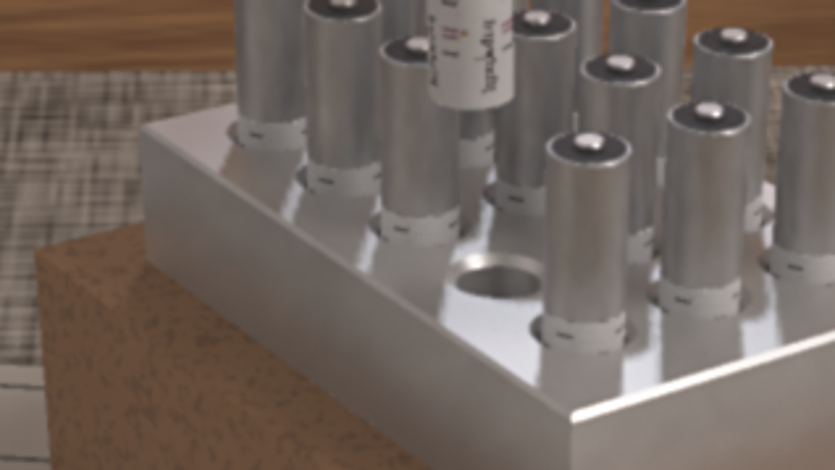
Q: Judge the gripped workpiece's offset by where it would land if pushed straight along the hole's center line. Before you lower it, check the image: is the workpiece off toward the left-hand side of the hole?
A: Yes
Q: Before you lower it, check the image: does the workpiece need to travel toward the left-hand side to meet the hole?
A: No
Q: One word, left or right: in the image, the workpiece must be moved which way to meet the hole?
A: right
